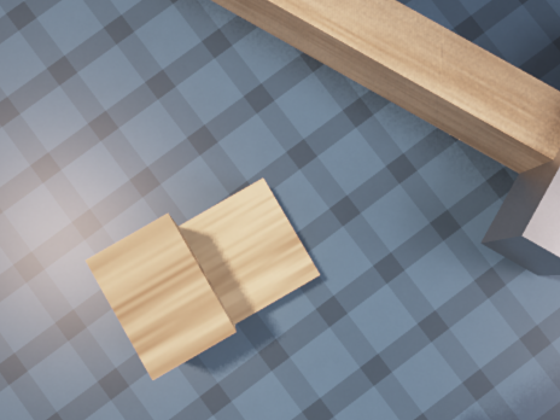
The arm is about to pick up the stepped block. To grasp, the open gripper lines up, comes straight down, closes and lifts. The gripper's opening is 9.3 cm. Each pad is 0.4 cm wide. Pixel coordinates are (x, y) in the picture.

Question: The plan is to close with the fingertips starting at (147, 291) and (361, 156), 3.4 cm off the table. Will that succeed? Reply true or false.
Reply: false
